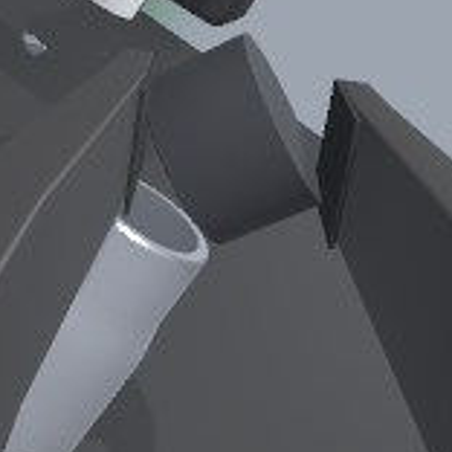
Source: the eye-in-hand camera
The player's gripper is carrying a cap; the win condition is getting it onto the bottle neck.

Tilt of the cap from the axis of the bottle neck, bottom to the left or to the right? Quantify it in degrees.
30 degrees left
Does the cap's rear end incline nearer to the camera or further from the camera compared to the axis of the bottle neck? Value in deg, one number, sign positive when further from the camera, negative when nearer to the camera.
0
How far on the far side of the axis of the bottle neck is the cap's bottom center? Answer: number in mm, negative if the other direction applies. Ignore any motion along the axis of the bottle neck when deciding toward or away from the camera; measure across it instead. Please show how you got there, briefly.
Bottom at [186, 160], bottle neck at [147, 211]
Gap along the axis ≈ 15.1 mm
Pushed straight on, it lands at [145, 217]
Its miss has a component of 5.6 px nearer to the camera
Scale that way ≈ 1.62 px/mm
Offset = 5.6 / 1.62 = 3.5 mm
Answer: -3.5
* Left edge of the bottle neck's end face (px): [89, 170]
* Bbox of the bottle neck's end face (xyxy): [86, 167, 207, 260]
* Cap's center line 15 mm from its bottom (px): [253, 130]
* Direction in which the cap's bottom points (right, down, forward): [-0.86, 0.41, 0.30]
